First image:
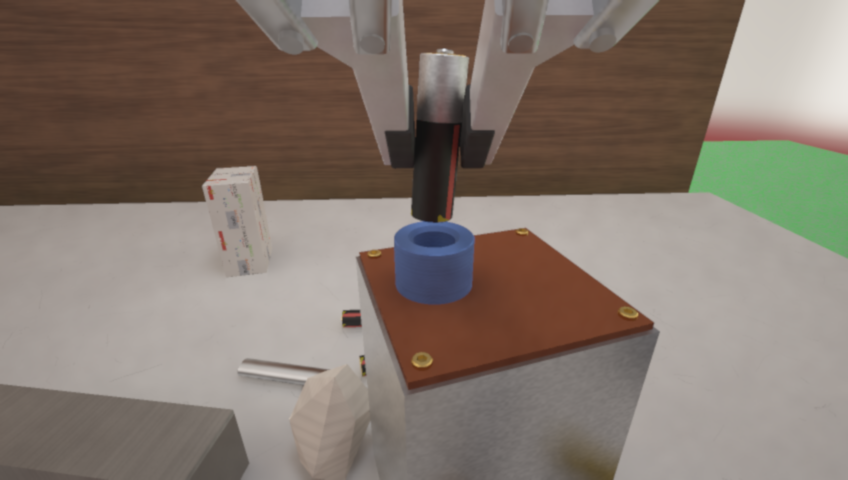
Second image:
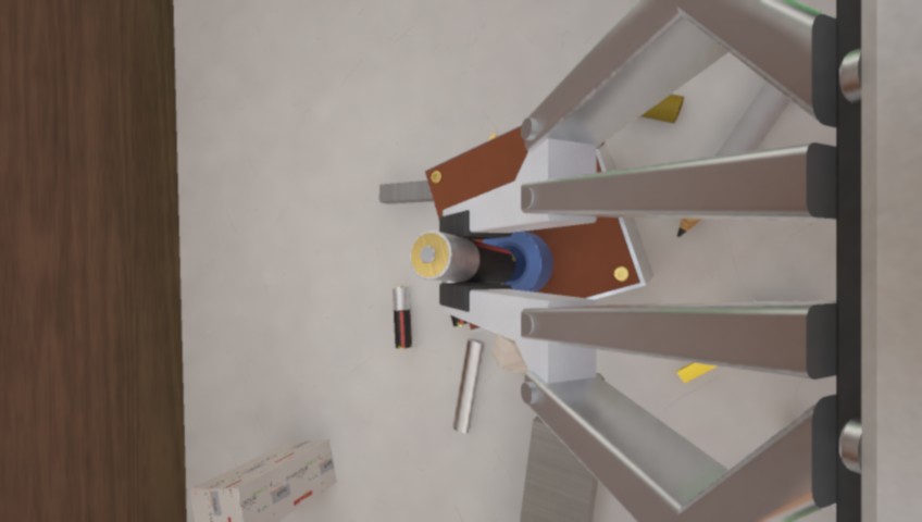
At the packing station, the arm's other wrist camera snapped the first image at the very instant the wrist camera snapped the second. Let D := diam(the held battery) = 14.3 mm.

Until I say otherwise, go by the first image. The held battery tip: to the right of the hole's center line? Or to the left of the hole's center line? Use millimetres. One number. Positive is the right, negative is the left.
-0.9

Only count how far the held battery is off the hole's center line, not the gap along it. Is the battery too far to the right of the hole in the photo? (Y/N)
N

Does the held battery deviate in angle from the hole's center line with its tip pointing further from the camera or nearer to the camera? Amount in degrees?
3° nearer

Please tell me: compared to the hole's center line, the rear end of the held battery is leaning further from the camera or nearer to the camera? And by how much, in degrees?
3° further

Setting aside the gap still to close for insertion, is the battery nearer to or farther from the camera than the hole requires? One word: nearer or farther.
farther

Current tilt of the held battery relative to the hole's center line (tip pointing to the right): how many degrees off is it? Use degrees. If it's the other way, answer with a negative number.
-4

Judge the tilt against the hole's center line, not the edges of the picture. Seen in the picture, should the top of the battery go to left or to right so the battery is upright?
left
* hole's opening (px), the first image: [434, 235]
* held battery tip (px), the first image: [431, 216]
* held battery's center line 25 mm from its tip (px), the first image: [437, 141]
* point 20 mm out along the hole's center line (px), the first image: [434, 180]
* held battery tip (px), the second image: [499, 266]
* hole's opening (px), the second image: [507, 263]
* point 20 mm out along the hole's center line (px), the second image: [488, 264]
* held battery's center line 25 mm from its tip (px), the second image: [469, 261]
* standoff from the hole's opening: 7.0 mm
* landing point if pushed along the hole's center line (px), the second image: [505, 265]
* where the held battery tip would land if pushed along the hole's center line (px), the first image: [431, 234]

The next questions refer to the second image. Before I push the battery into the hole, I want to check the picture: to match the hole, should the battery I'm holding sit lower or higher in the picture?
higher

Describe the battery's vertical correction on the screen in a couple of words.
Move it up
